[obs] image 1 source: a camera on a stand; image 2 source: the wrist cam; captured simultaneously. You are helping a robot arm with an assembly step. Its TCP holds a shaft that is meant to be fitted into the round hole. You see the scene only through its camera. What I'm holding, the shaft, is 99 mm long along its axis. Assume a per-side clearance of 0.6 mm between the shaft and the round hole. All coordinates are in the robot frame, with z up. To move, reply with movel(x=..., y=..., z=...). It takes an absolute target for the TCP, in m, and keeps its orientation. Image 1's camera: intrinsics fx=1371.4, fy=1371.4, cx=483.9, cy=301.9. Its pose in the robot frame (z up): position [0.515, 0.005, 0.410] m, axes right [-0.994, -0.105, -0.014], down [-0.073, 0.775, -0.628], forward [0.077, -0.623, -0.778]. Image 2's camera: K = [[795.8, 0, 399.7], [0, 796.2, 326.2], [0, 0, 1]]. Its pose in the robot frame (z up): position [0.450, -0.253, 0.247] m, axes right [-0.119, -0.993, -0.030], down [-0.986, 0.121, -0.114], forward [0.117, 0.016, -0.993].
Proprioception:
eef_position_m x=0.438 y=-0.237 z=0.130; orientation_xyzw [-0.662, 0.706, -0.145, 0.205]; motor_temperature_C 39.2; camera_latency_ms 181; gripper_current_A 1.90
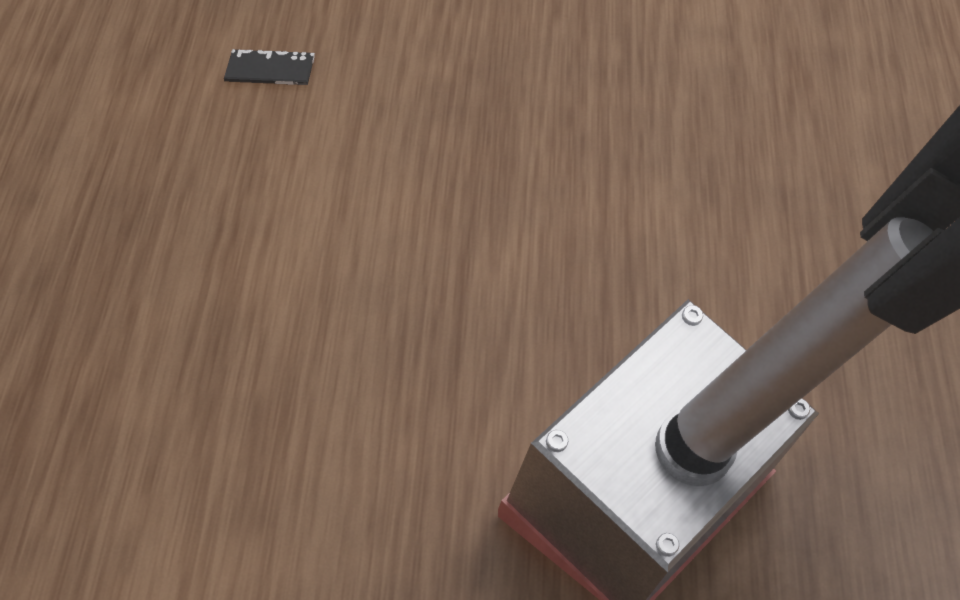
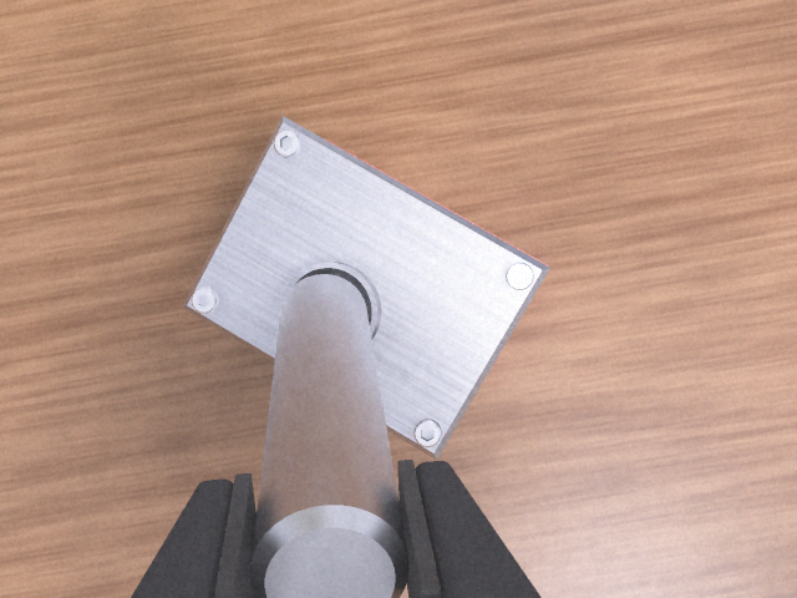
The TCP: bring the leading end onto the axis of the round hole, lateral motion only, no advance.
movel(x=0.438, y=-0.237, z=0.130)
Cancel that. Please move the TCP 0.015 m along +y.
movel(x=0.438, y=-0.222, z=0.130)
